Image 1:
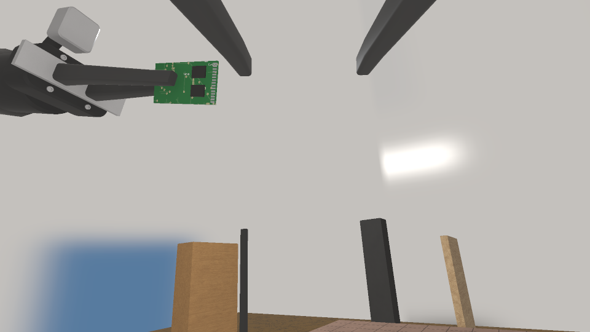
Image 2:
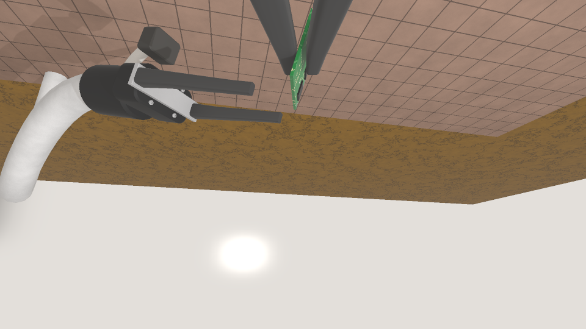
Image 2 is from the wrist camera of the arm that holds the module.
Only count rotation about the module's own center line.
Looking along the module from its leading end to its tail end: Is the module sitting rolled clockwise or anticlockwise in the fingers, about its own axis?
Anticlockwise
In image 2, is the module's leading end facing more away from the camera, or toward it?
Away
